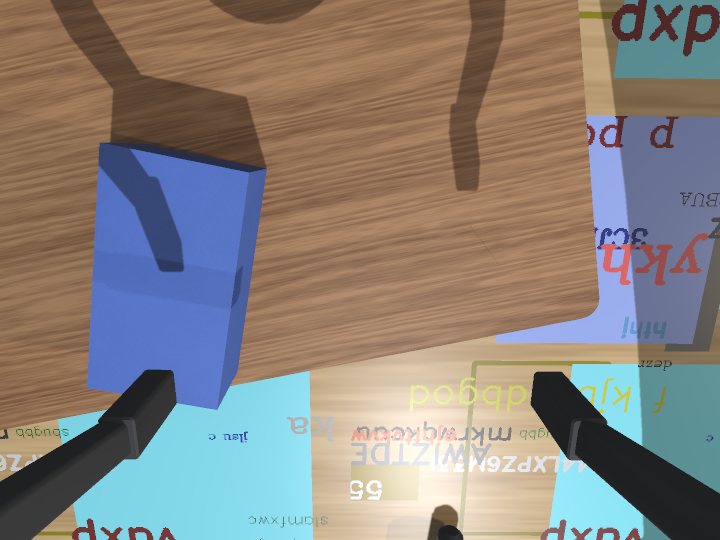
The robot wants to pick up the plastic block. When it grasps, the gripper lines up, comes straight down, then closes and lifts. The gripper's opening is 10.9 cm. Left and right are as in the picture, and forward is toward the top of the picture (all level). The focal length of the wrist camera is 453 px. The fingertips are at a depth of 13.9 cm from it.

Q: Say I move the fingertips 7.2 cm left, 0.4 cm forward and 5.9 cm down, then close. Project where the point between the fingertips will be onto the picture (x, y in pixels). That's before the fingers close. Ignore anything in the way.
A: [188, 310]

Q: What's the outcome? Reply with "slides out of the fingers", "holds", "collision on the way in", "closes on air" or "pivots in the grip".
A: holds

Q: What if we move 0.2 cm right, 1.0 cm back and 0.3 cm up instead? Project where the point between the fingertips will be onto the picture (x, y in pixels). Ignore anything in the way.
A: [360, 423]

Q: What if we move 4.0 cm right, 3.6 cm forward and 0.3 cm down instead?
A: [491, 270]
